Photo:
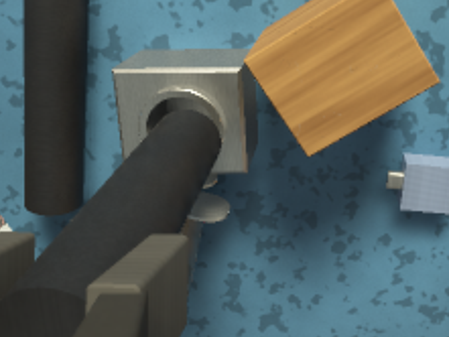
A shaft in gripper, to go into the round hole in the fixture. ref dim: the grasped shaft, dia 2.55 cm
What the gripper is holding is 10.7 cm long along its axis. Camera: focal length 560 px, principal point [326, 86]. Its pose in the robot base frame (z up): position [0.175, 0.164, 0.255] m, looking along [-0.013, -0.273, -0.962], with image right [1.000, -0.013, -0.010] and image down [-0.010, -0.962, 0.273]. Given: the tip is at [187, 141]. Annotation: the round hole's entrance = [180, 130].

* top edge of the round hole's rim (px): [178, 97]
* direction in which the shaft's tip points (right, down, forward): [0.01, -0.27, 0.96]
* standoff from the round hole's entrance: 13.4 mm
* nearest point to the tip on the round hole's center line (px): [171, 142]
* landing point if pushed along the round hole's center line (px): [195, 129]

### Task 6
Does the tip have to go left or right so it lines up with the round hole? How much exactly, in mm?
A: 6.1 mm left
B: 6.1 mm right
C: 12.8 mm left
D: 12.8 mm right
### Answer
A

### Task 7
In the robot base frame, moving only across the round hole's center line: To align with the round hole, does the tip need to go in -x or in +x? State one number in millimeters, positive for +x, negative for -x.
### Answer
-6.1

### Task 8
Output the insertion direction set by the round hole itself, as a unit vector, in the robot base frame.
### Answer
[0.00, 0.00, -1.00]

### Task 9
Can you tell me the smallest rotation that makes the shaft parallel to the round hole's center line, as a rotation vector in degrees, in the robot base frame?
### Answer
[0, 0, 0]

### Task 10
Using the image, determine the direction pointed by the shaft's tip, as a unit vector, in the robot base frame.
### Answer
[0.00, 0.00, -1.00]

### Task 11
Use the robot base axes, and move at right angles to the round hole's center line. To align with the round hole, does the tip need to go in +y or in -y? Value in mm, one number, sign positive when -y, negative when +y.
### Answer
0.4
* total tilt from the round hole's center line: 0°
